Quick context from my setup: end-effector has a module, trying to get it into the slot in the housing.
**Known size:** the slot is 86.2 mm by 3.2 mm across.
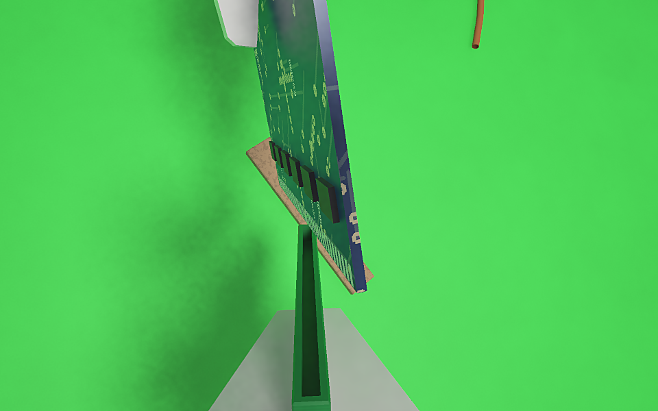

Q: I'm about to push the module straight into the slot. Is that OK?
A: No. Tilt the module's tail end 8° right, pivoting on its leading end. Turn it 11° clockwise, as seen from its tail end. Move the module 5 mm farther from the camera. Then guide it straight in.
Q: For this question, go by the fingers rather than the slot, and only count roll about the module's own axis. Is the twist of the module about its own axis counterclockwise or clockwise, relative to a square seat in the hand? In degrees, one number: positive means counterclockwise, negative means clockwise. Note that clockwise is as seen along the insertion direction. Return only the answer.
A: -5
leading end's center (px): (306, 217)
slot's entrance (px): (308, 278)
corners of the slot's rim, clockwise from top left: (302, 226), (311, 225), (320, 393), (301, 394)
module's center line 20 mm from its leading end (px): (291, 134)
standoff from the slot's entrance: 18 mm
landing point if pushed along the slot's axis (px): (307, 286)
